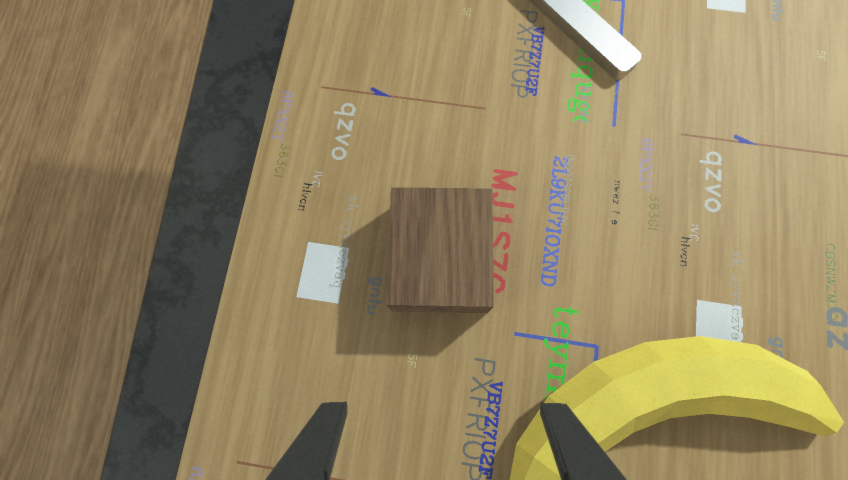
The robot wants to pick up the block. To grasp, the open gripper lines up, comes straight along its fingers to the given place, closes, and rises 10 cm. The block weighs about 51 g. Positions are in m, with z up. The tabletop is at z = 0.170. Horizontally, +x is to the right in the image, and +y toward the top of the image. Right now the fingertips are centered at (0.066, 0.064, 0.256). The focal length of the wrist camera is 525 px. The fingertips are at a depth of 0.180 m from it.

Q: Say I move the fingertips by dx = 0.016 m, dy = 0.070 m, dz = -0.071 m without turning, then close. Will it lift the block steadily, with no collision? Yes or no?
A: No

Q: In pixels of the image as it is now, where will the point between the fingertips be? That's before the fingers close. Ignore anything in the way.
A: (472, 253)
